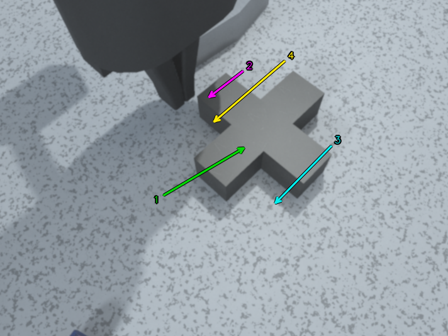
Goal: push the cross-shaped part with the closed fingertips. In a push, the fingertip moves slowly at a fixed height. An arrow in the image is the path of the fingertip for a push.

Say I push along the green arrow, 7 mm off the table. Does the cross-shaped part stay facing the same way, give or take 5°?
Yes
